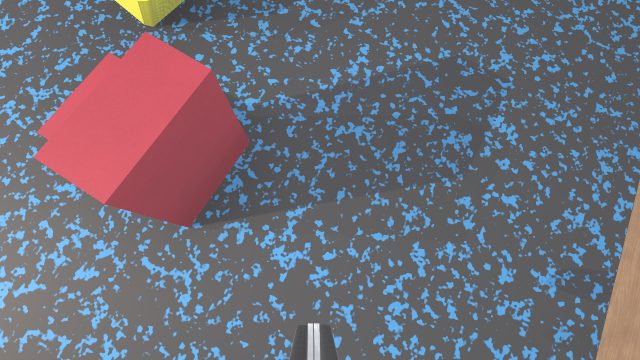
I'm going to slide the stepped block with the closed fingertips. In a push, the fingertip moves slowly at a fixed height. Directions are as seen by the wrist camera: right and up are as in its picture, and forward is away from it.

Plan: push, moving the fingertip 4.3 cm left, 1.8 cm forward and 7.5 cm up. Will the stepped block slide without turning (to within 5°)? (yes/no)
no
